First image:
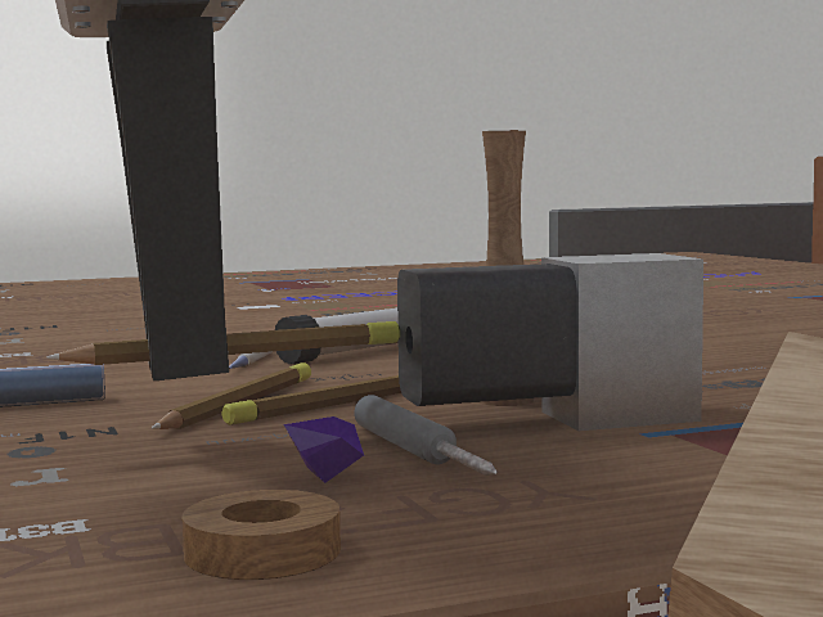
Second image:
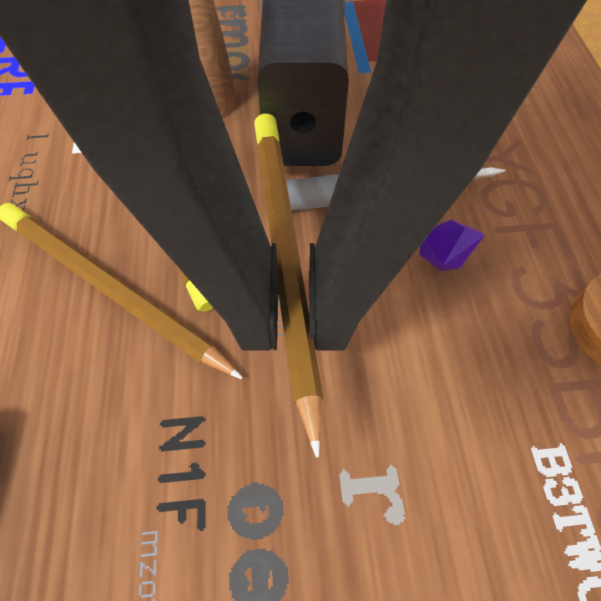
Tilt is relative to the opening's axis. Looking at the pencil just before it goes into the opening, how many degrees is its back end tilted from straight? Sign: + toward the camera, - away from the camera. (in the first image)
+8°
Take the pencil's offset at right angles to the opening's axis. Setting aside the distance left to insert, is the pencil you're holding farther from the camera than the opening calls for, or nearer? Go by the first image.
Farther
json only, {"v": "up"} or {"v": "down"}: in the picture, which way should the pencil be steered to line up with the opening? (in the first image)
{"v": "down"}
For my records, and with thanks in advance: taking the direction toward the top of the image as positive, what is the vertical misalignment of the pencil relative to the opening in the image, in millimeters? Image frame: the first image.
+3.1 mm
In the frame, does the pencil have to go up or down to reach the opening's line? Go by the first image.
It has to go down in the frame.
